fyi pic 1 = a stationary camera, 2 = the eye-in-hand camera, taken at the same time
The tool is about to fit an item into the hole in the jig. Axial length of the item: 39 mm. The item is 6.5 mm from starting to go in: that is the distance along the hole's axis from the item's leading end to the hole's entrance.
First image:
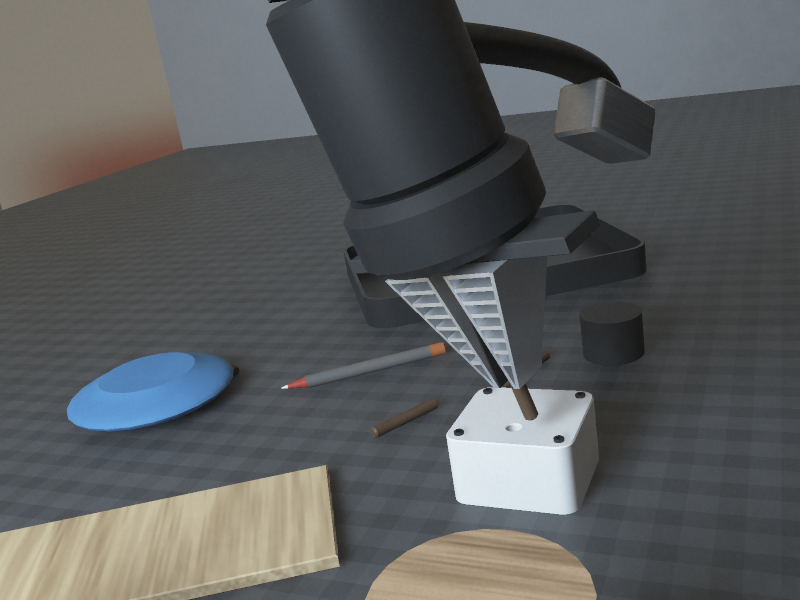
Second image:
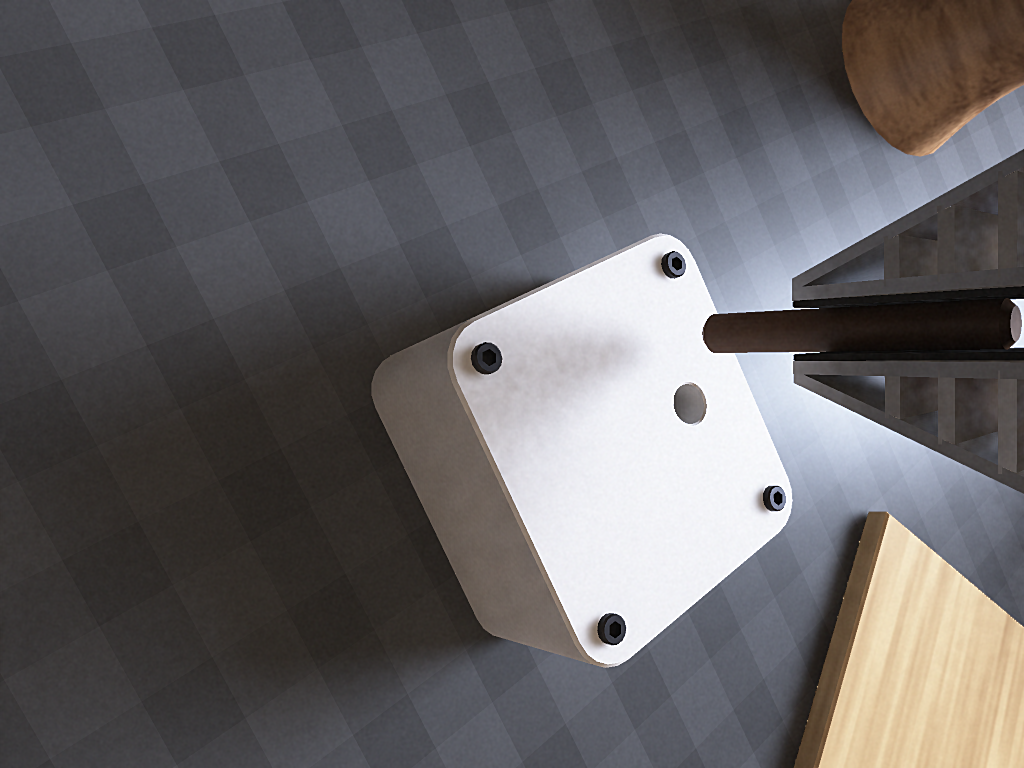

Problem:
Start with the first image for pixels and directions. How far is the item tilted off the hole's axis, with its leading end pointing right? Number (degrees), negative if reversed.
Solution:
14.7
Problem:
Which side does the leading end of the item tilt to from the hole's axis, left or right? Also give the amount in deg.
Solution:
right, 14.7°
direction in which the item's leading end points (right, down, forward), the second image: [-0.67, -0.02, 0.74]
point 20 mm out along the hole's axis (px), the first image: (507, 381)
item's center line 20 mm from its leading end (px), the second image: (846, 329)
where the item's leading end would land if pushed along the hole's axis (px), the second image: (679, 341)
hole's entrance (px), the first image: (513, 427)
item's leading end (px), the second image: (709, 333)
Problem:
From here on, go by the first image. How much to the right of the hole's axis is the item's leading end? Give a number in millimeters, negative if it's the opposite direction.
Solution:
7.5
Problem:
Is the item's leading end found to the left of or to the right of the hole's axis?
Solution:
right
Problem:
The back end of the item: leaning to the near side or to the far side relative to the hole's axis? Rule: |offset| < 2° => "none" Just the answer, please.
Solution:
near side
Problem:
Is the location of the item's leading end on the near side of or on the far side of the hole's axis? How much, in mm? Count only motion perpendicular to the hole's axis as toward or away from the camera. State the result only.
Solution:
near side, 5.8 mm
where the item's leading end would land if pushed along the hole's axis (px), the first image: (534, 432)
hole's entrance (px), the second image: (690, 403)
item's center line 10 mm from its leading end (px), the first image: (522, 396)
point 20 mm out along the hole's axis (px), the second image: (796, 386)
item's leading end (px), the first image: (532, 417)
